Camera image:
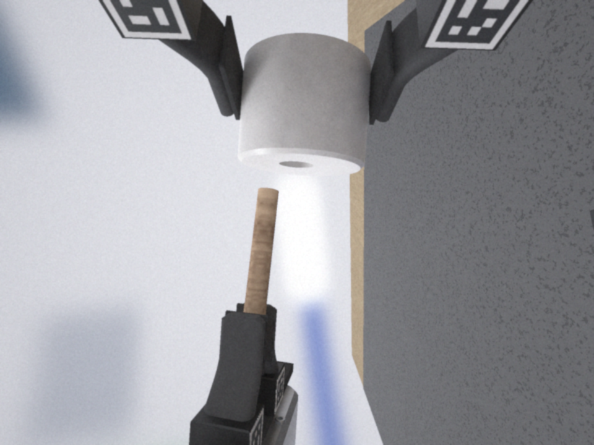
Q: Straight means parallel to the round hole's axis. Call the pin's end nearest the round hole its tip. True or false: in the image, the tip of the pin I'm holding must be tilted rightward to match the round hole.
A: False

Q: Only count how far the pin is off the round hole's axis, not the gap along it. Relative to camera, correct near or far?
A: Near

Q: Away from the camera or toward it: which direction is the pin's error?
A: Away from the camera.

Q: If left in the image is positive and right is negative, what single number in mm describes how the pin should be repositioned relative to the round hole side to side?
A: -10 mm

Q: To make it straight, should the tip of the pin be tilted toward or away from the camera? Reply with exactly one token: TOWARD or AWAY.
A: TOWARD

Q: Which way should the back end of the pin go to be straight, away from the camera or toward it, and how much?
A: Away from the camera, 8 degrees.
